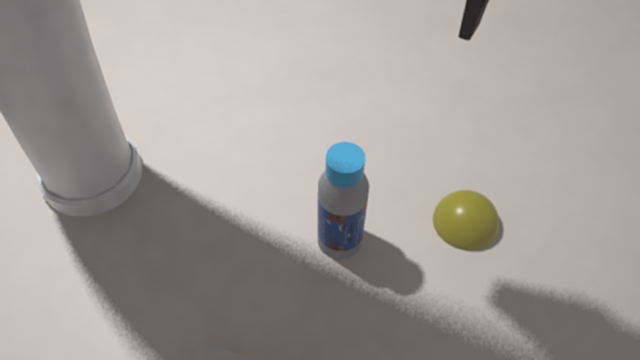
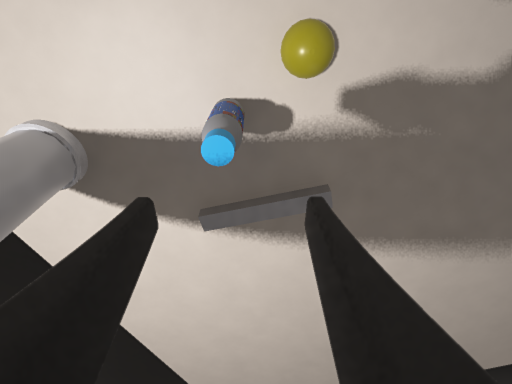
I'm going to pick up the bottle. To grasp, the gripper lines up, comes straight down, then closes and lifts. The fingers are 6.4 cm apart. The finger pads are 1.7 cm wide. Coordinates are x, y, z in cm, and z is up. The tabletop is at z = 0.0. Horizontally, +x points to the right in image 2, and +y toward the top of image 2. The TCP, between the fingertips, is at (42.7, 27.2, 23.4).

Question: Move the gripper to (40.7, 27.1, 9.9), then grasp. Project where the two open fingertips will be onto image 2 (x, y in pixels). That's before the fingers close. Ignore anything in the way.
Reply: (181, 123) and (256, 123)

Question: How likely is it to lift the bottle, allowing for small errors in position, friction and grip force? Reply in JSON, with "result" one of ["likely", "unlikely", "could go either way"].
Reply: {"result": "unlikely"}

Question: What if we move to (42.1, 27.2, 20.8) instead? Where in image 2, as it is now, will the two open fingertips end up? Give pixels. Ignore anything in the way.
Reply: (161, 183) and (286, 182)

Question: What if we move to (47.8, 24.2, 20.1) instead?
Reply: (270, 222) and (379, 221)

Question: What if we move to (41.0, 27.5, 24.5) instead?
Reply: (102, 224) and (267, 223)
